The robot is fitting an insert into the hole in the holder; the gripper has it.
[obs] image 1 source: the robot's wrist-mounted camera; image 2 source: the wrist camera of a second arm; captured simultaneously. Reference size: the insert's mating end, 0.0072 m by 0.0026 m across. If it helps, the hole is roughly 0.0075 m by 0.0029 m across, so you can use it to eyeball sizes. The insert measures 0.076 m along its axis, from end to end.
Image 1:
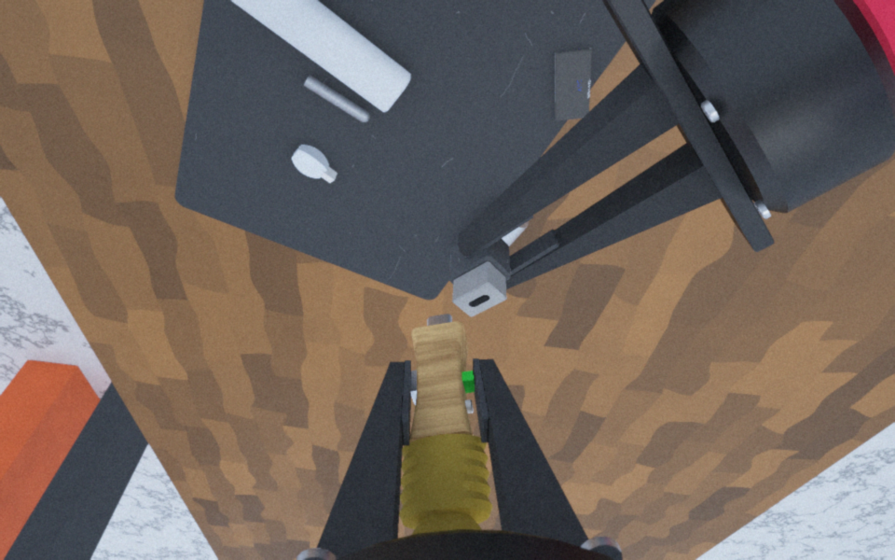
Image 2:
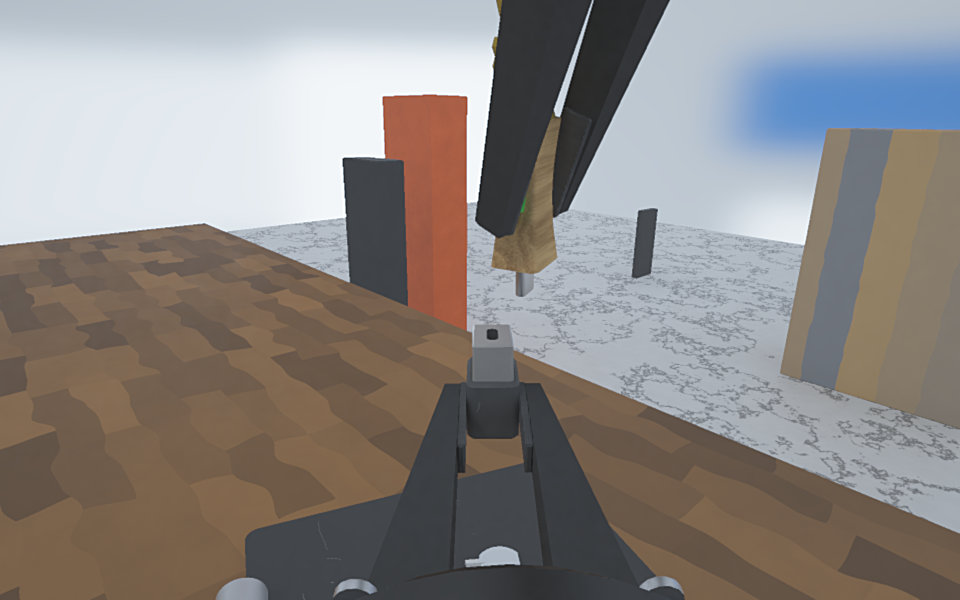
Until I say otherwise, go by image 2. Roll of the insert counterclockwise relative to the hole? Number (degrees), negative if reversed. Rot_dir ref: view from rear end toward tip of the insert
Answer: -29

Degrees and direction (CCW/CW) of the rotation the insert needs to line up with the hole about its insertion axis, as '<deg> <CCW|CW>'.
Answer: 29 CCW

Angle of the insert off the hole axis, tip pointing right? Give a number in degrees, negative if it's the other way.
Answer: 1

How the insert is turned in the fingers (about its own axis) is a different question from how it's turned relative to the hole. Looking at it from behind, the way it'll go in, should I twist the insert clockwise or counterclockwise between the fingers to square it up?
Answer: clockwise

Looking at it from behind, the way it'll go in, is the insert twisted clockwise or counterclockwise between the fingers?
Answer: counterclockwise

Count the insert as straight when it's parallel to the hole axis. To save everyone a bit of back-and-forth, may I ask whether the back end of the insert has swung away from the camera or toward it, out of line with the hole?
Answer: Toward

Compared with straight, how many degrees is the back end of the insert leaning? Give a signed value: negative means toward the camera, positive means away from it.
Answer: -5°

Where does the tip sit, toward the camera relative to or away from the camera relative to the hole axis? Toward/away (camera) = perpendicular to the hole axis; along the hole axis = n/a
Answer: away

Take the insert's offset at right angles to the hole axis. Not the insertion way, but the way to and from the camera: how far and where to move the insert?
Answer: 8.5 mm closer to the camera
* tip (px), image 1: (439, 317)
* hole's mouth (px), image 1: (479, 301)
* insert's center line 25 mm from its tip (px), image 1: (441, 389)
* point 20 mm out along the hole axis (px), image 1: (478, 354)
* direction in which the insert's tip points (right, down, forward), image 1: [-0.03, -0.69, 0.73]
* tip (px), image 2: (524, 291)
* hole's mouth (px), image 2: (492, 334)
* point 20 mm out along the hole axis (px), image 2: (492, 252)
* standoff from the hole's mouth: 8.1 mm
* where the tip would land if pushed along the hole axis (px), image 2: (524, 322)
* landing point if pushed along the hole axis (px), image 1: (441, 297)

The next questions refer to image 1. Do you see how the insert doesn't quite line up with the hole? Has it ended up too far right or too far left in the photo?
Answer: It's ended up too far left.

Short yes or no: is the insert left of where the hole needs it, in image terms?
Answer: Yes
